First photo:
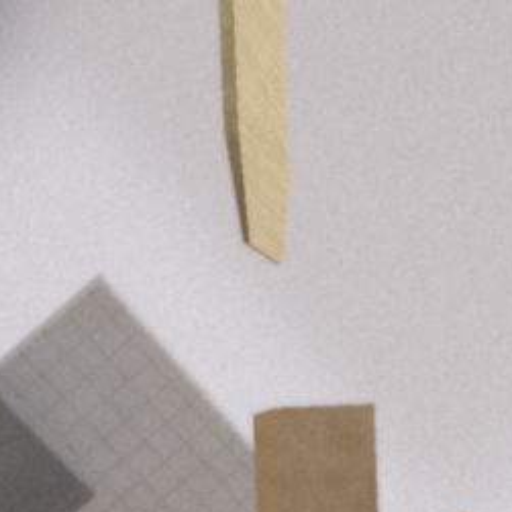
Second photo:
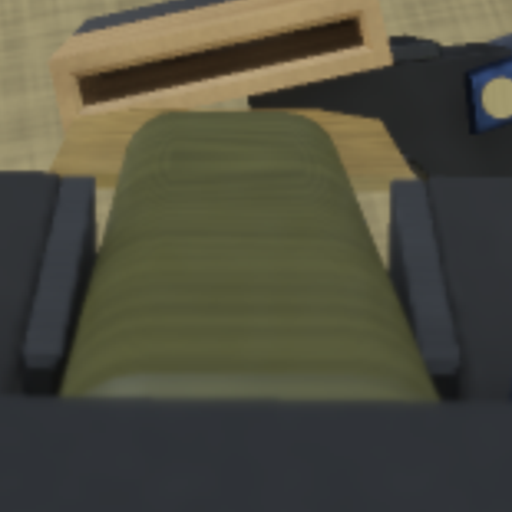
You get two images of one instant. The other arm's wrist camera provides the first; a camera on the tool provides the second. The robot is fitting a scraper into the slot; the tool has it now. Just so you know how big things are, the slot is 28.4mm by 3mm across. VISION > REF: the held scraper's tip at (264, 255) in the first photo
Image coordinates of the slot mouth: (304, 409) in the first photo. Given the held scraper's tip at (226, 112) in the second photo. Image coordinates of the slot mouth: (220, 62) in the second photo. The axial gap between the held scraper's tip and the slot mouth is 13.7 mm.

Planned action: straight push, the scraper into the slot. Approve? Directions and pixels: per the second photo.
Not yet. Turn the scraper 13.2 degrees anticlockwise, as seen from its back end. Shift the scraper 0.9 mm to the left and 2.9 mm toward the top of the picture. Then push it straight in.

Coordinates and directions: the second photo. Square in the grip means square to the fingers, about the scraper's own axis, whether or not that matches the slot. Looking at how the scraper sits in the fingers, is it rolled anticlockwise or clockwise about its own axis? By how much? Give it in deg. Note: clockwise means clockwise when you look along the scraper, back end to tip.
0.0 degrees
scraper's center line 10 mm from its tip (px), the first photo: (259, 139)
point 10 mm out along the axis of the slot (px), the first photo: (300, 296)
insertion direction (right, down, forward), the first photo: [0.04, 1.00, 0.05]
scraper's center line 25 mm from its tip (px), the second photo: (229, 157)
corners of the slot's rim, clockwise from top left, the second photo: (75, 78), (358, 17), (364, 46), (82, 107)
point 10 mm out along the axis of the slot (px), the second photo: (217, 75)
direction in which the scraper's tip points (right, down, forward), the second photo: [-0.01, -0.04, 1.00]
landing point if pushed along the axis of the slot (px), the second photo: (229, 92)
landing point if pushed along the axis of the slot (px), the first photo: (270, 410)
